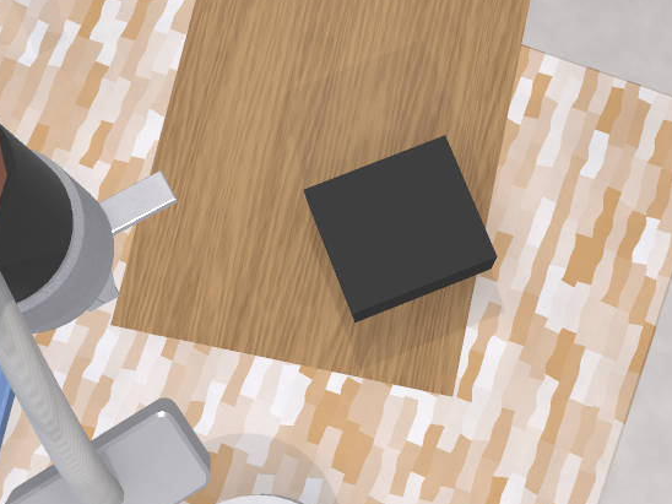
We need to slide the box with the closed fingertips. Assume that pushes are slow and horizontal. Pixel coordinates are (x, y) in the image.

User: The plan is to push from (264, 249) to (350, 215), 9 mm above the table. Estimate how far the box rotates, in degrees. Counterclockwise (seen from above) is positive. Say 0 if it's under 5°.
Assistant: -15
